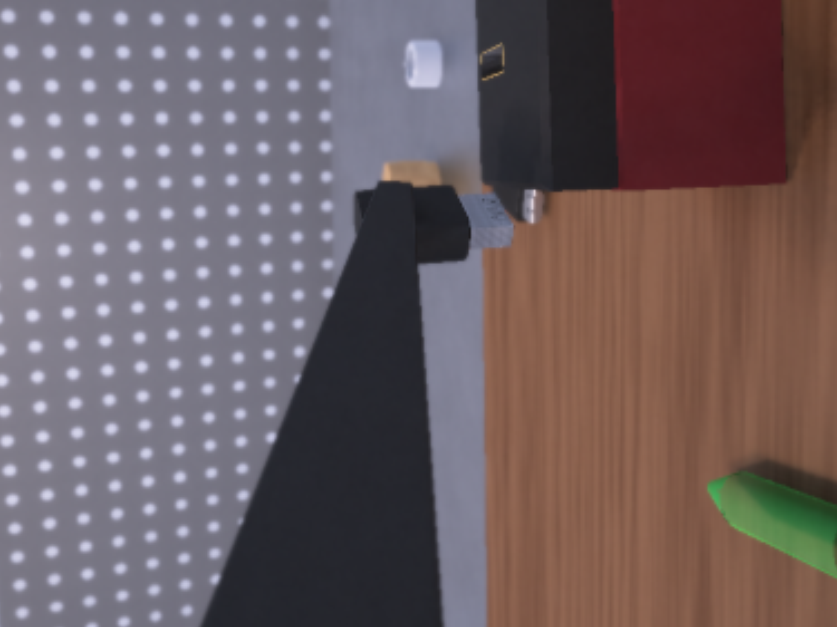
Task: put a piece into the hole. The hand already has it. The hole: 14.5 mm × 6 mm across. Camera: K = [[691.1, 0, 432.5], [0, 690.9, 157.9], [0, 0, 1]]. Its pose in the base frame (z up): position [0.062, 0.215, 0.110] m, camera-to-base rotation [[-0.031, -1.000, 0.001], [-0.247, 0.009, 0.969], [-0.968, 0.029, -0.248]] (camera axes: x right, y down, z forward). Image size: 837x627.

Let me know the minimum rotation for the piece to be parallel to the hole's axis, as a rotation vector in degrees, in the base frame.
[1, 0, 0]

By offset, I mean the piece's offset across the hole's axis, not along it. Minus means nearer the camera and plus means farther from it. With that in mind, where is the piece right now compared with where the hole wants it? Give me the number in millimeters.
-9.3 mm

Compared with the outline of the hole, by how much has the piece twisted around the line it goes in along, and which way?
Clockwise, 28°.

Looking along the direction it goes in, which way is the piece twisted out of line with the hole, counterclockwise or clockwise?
It's twisted 28° clockwise out of line.

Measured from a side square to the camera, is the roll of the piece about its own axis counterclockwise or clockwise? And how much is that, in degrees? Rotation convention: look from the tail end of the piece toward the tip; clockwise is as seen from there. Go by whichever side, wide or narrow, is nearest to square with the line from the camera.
33° clockwise

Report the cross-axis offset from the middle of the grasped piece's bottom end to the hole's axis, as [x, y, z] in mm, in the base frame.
[36.0, 8.3, 0.0]

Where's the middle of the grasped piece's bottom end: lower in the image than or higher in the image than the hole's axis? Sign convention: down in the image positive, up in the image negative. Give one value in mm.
+35.8

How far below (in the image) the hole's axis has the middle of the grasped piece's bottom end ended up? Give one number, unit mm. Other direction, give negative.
+35.8

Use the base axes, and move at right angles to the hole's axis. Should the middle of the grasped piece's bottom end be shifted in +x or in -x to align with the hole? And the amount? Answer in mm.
36.0 mm +x
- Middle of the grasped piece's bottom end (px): [503, 218]
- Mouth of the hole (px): [492, 62]
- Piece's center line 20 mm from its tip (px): [415, 224]
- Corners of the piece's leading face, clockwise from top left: [495, 192], [514, 225], [511, 246], [492, 212]
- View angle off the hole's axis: 71°
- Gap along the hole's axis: 1.4 mm
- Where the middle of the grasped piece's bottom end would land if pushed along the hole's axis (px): [509, 218]
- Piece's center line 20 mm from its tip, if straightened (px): [415, 223]
